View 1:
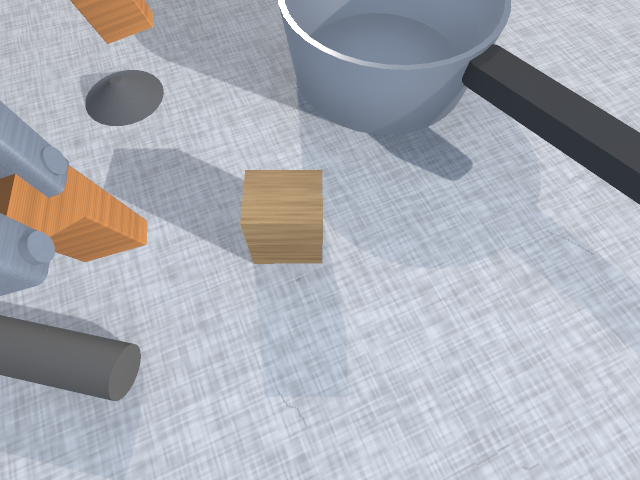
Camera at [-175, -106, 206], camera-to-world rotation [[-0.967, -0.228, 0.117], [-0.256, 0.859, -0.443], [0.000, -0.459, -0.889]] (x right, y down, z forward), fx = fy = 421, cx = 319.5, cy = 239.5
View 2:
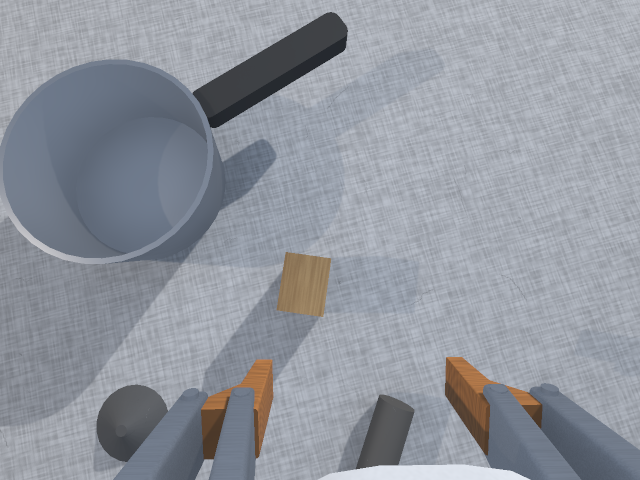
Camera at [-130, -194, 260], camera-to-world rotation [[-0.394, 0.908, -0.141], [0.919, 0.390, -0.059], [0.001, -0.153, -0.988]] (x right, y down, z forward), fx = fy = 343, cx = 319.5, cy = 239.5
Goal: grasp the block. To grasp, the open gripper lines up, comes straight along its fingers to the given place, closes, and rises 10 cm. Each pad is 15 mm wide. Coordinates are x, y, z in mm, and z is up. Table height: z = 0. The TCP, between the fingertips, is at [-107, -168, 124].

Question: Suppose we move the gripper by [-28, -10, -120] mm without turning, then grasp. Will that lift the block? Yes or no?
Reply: No

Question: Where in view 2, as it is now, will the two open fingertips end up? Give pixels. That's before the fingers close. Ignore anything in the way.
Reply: [298, 296] and [387, 295]
